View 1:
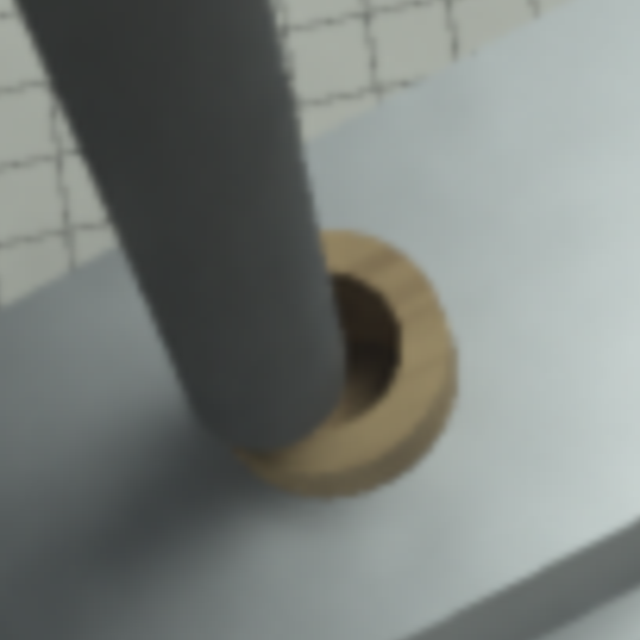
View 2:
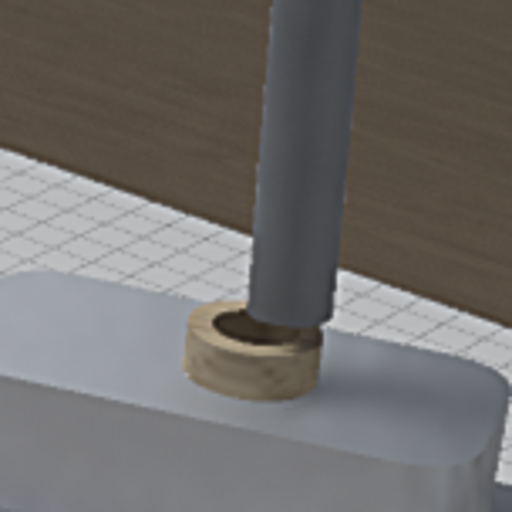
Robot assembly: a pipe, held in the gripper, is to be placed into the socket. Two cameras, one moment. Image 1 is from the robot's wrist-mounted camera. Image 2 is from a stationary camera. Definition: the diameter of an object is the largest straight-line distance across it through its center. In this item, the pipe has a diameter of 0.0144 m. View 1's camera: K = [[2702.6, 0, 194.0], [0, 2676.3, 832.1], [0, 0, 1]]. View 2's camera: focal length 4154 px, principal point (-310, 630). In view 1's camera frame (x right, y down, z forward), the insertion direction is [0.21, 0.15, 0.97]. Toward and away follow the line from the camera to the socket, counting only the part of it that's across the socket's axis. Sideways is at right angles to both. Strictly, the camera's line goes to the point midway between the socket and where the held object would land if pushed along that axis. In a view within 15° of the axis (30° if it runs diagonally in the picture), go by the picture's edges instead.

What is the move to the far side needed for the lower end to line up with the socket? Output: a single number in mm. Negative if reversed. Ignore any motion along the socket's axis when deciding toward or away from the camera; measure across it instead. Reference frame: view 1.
+0.4
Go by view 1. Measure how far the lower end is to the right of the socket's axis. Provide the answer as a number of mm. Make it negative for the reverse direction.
-5.2
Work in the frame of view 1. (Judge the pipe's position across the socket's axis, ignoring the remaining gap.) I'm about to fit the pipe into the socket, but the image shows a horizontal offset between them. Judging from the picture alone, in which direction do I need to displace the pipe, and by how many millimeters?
Right, 5.2 mm.
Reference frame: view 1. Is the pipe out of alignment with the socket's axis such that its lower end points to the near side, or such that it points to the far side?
Far side
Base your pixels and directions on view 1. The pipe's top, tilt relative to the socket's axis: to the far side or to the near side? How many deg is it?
Near side, 4 degrees
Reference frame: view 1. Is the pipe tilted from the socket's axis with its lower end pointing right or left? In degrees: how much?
Left, 4 degrees
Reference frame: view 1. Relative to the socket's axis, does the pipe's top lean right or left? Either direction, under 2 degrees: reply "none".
Right
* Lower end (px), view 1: (264, 371)
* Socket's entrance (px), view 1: (320, 350)
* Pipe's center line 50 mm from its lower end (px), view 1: (200, 169)
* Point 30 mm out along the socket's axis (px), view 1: (256, 228)
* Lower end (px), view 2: (289, 312)
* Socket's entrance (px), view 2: (256, 327)
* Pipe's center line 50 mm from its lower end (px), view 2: (316, 15)
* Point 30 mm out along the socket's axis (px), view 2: (280, 158)
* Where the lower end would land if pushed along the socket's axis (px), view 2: (286, 332)
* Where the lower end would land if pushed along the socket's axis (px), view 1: (271, 383)
